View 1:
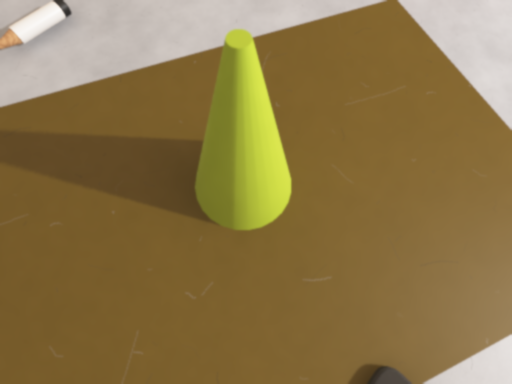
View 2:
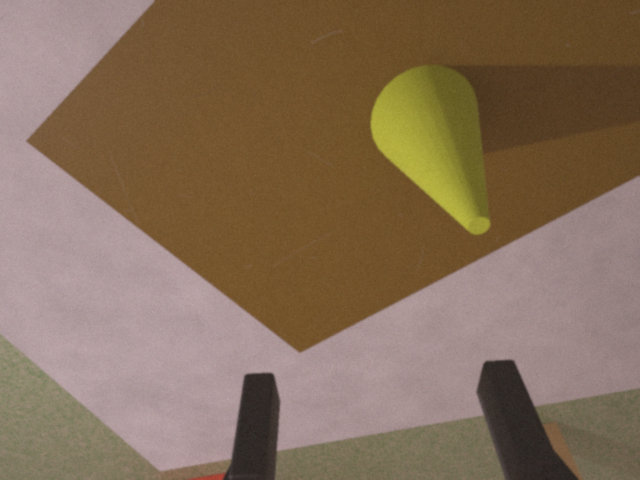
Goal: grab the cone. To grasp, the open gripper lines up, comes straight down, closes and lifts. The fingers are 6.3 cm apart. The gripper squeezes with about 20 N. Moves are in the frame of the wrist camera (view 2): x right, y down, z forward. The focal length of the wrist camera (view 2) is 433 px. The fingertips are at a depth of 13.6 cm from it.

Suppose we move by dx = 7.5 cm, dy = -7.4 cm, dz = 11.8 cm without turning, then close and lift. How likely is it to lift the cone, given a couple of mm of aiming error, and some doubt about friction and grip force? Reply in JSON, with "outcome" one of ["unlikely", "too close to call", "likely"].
{"outcome": "likely"}

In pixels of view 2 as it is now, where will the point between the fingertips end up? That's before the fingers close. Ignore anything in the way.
[478, 189]

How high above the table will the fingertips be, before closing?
11.4 cm

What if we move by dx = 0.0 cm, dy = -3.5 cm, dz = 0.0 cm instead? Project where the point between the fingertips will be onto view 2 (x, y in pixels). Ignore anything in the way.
[377, 269]

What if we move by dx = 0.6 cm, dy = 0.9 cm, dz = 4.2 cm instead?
[378, 371]

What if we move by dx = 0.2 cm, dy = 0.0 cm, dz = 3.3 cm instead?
[370, 354]

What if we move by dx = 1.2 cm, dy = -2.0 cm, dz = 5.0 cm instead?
[388, 298]

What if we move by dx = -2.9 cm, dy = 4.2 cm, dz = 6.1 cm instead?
[294, 430]

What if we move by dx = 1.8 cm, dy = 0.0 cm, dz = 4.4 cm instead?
[407, 347]

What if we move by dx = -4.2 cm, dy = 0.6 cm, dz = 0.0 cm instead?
[243, 401]
